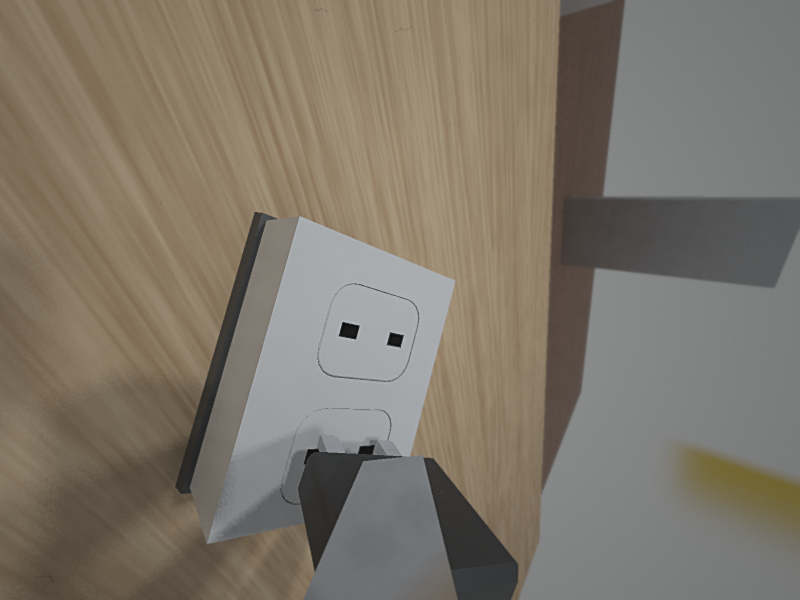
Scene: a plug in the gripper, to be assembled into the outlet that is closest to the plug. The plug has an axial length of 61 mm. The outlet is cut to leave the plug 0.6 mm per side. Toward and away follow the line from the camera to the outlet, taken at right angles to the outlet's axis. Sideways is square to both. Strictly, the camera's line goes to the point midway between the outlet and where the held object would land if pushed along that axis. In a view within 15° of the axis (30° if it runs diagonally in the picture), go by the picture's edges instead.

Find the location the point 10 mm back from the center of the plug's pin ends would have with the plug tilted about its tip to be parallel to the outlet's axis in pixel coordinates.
(371, 455)
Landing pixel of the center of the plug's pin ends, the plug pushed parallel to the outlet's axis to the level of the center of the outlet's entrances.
(351, 438)
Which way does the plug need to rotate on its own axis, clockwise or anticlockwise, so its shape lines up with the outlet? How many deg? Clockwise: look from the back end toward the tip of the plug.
0.7° clockwise
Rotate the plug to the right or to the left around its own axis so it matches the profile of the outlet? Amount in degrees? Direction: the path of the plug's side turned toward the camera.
0.7° right
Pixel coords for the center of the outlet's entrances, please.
(342, 453)
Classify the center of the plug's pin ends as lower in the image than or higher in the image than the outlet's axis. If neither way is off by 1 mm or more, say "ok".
Higher
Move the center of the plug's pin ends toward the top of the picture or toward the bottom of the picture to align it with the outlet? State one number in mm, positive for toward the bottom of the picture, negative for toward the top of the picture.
6.1
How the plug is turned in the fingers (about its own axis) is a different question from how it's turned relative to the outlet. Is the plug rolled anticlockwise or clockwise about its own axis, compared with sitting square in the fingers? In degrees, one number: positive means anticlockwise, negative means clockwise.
-27.7
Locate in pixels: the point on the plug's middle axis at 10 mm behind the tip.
(364, 459)
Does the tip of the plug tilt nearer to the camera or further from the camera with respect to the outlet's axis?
Further
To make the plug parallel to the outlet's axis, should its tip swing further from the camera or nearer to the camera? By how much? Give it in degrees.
7.0° nearer
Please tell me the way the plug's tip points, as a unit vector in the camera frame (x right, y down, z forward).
[-0.41, -0.20, 0.89]
